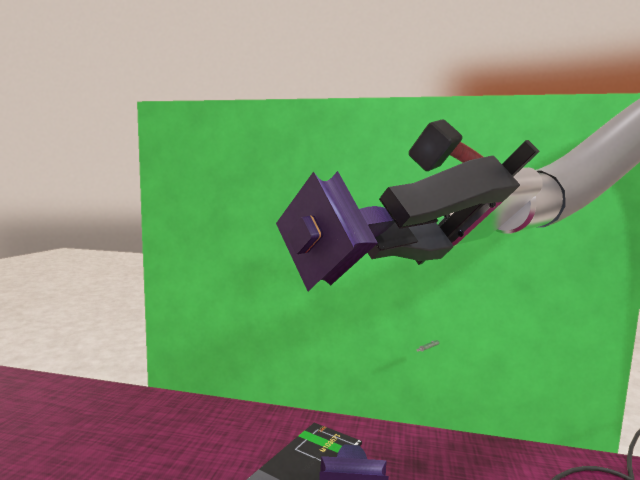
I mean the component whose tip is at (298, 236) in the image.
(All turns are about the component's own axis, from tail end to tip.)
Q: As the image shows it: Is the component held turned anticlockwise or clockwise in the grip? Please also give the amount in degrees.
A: Clockwise, 6°
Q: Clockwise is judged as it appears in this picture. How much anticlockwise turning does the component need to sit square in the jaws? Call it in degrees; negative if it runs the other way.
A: 6
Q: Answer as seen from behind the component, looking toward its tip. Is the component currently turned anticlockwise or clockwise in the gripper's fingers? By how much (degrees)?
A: Anticlockwise, 6°
